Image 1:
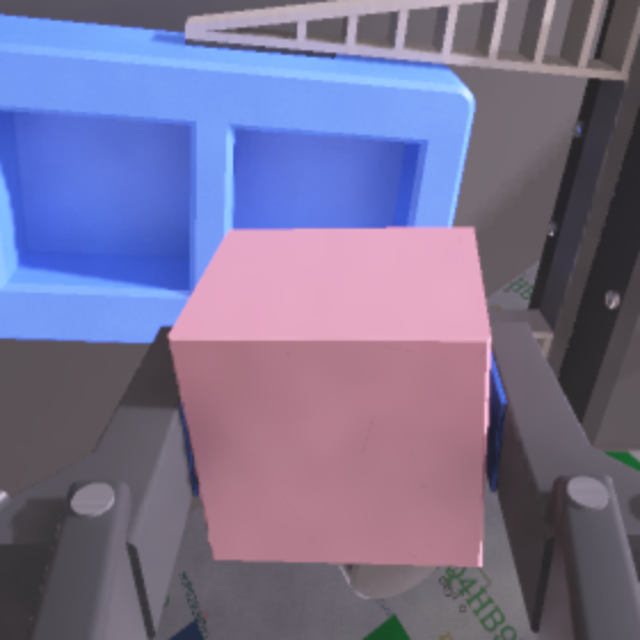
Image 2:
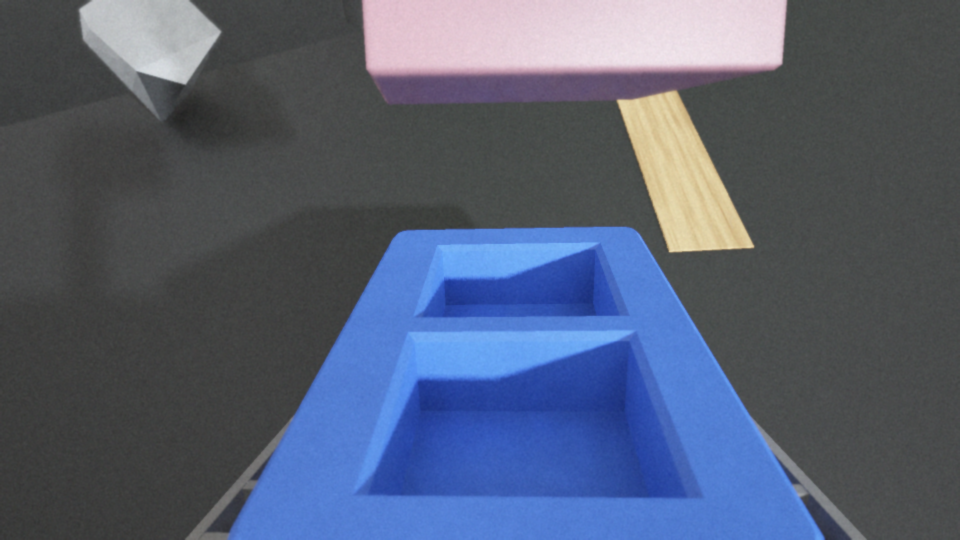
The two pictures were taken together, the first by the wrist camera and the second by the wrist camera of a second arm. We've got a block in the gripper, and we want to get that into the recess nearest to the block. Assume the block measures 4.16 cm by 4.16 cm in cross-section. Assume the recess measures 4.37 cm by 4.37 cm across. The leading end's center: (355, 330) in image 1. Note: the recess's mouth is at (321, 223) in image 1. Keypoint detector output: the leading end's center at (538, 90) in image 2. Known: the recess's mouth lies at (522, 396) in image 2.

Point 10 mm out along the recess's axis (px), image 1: (323, 241)
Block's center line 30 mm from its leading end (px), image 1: (339, 444)
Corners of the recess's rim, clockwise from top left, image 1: (233, 130), (421, 145), (396, 302), (227, 295)
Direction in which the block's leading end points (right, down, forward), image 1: [0.07, -0.45, 0.89]
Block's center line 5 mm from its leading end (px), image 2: (538, 50)
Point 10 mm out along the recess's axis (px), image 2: (522, 344)
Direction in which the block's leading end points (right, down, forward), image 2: [0.02, 0.98, 0.21]
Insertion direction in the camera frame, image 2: [0.03, 0.93, 0.38]
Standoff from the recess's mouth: 50.1 mm
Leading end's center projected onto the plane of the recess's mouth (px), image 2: (537, 408)
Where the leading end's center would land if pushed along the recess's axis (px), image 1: (335, 215)
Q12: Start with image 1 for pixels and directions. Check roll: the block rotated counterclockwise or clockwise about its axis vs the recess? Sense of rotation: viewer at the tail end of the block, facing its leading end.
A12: Counterclockwise
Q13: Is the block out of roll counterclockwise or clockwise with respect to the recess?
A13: Counterclockwise
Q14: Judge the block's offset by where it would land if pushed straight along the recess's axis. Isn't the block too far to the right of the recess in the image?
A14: Yes
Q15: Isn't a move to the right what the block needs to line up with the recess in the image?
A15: No
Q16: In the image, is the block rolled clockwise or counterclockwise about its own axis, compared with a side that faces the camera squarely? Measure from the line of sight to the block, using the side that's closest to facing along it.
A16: Counterclockwise
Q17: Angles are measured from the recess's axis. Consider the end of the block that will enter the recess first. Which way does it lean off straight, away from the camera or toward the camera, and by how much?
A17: Away from the camera, 2°
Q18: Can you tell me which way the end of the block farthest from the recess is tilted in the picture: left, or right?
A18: Left
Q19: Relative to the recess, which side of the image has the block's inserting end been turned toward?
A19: Right
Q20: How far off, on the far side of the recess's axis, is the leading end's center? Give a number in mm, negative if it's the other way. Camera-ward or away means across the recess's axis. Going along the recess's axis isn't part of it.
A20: -1.6
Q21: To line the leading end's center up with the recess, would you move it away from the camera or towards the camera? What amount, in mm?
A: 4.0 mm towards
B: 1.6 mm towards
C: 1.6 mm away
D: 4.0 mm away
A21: C
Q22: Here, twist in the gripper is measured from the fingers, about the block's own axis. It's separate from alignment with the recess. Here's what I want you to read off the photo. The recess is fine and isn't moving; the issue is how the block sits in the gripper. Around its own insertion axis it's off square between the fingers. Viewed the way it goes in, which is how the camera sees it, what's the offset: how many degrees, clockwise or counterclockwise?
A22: 3 degrees counterclockwise
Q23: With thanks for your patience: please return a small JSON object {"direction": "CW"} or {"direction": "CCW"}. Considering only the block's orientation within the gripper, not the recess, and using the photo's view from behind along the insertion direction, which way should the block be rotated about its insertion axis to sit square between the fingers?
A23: {"direction": "CW"}
